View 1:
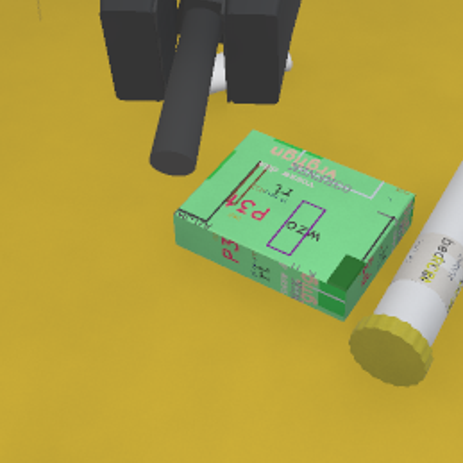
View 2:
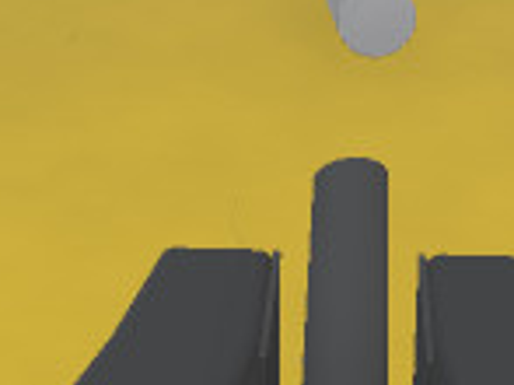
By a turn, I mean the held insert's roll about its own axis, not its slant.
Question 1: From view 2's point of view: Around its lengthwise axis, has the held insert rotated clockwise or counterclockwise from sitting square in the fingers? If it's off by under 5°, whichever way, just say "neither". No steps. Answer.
counterclockwise
